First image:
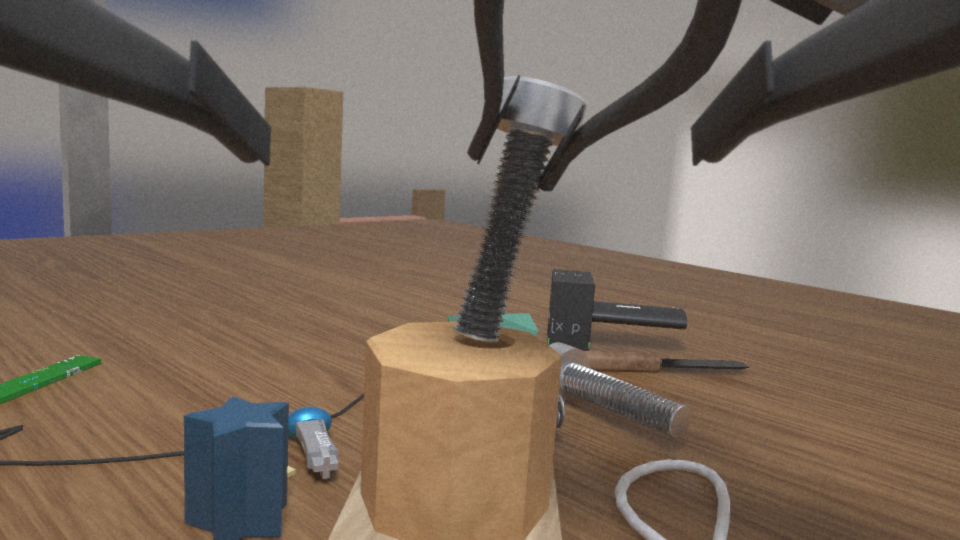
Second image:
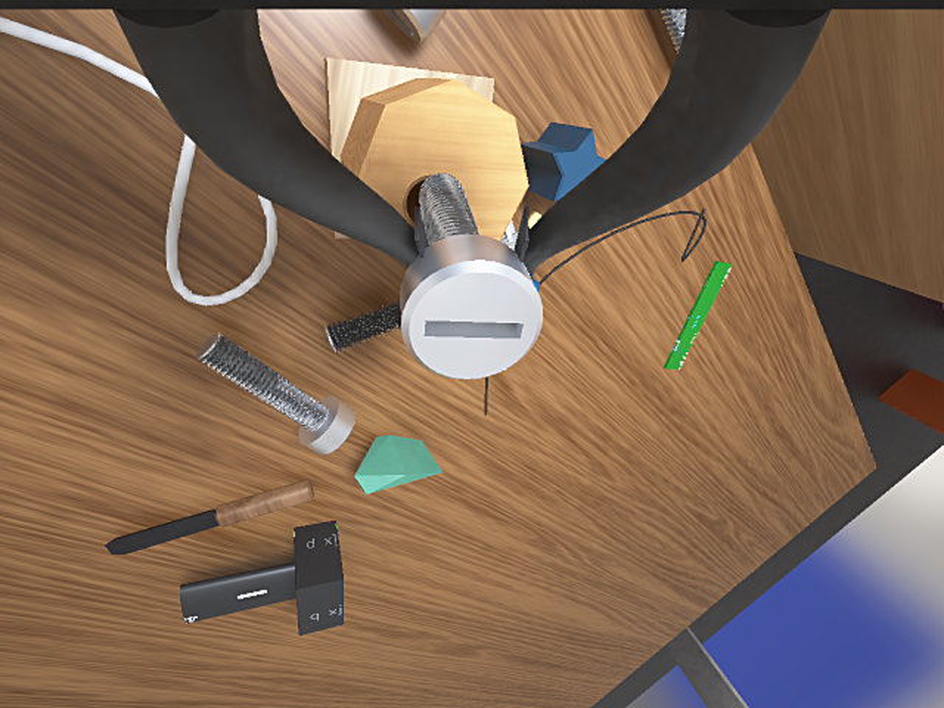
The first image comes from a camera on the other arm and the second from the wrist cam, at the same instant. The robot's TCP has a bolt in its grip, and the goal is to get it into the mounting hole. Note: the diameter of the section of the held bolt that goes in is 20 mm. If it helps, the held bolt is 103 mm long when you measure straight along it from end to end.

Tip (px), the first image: (475, 336)
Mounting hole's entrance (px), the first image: (485, 339)
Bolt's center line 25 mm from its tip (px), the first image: (491, 277)
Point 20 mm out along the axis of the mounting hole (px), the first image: (488, 292)
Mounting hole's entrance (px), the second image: (430, 205)
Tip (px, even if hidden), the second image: (441, 195)
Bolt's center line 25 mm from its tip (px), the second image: (446, 216)
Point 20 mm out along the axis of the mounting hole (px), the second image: (443, 216)
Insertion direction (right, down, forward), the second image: [-0.34, -0.49, 0.80]
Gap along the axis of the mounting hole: 2.3 mm
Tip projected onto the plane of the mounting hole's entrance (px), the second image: (440, 194)
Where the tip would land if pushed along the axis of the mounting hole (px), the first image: (475, 342)

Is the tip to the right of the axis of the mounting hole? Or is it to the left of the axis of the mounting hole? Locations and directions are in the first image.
Left

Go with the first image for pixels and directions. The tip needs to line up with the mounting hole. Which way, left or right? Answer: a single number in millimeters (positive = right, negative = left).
4.1

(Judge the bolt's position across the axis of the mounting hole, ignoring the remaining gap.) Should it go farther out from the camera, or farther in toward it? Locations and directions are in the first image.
Farther out from the camera, 4.7 mm.

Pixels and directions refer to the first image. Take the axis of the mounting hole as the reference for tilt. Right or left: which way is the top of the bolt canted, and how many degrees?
Right, 11 degrees

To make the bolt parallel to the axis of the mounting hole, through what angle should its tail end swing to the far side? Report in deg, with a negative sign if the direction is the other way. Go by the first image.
-8

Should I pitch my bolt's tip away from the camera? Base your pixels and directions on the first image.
Yes.
